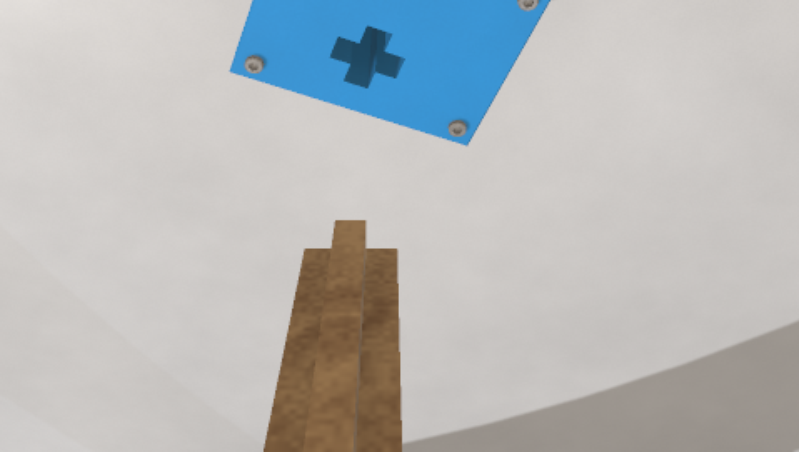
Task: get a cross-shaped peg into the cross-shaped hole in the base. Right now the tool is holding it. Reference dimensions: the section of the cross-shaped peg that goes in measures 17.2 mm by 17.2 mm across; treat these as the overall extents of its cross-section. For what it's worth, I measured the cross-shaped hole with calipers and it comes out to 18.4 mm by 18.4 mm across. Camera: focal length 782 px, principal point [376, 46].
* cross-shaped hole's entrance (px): [367, 57]
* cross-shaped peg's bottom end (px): [351, 261]
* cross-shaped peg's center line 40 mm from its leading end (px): [337, 414]
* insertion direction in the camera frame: [0.03, -0.54, 0.84]
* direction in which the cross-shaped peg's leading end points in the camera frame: [0.01, -0.25, 0.97]
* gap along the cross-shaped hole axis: 67 mm
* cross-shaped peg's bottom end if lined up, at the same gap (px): [353, 259]
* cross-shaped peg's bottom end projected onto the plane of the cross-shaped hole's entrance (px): [366, 59]
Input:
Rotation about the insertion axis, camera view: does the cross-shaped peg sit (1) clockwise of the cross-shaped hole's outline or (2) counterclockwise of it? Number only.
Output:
2
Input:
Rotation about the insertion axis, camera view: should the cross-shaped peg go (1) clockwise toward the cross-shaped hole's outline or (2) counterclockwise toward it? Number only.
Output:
1
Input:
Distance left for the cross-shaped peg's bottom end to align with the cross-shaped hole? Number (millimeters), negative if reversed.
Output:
0
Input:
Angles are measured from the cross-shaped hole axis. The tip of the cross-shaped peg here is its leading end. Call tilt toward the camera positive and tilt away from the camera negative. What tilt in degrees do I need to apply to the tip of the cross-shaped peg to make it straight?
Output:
+18°
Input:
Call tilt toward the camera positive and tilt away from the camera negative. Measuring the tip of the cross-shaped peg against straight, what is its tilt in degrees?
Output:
-18°
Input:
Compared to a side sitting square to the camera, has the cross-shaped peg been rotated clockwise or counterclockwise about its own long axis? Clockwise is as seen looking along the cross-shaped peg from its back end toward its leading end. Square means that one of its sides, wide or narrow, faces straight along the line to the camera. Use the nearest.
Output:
counterclockwise
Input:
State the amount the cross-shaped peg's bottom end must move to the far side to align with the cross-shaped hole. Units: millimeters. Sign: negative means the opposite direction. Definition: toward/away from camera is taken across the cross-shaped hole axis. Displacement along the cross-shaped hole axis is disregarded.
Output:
-1
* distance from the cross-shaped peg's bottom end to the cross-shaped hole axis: 1 mm
